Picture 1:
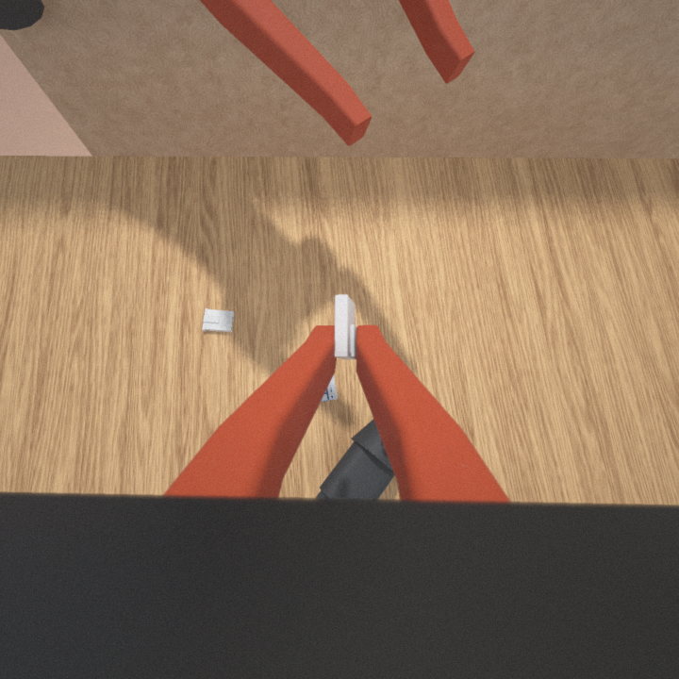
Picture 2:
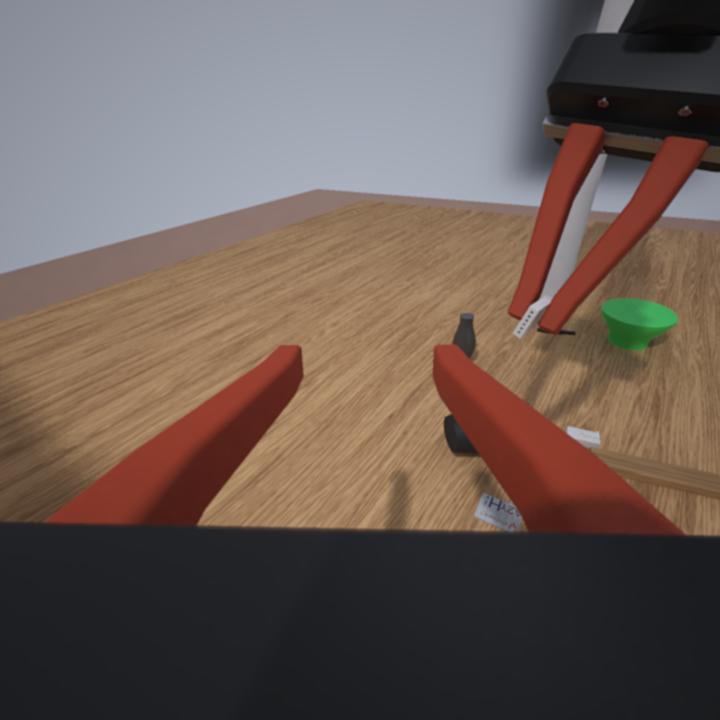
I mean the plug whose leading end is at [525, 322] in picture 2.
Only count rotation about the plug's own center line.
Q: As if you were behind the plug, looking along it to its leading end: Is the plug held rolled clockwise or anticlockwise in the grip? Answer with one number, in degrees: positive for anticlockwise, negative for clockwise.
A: 10
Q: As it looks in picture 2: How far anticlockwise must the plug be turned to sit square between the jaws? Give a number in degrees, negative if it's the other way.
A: 10
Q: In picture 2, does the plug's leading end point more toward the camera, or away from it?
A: Toward
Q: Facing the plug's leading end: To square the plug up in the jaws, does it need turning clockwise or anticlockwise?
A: Anticlockwise
